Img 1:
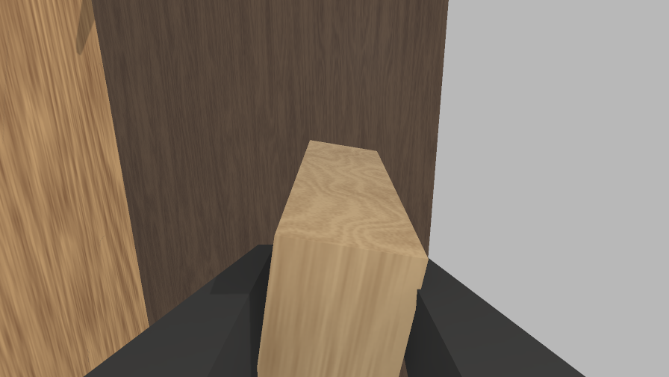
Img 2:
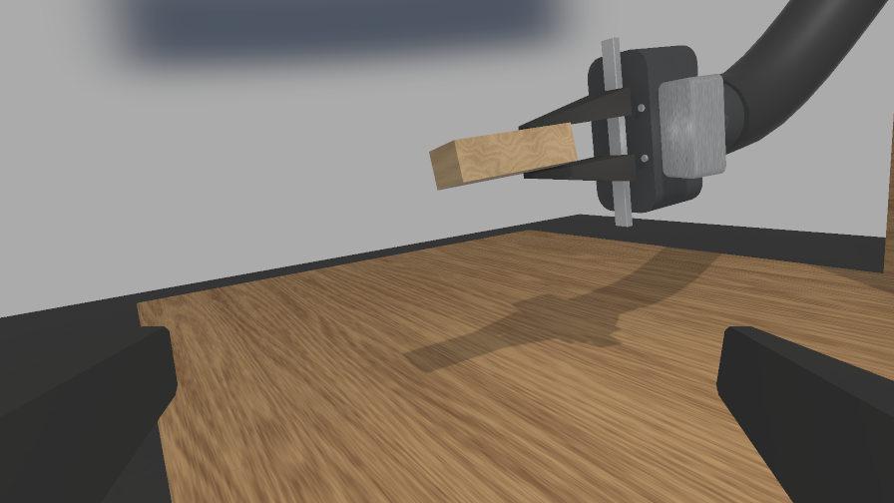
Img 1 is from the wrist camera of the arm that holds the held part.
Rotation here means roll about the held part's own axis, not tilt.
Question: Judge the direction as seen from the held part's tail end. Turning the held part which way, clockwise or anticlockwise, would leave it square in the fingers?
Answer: Anticlockwise

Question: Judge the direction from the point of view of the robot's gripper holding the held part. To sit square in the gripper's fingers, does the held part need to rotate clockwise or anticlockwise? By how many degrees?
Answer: 9.3 degrees anticlockwise

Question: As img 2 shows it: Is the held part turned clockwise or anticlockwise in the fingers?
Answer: Anticlockwise

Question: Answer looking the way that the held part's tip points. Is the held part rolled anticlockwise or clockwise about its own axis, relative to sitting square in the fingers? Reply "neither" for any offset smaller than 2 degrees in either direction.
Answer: Clockwise
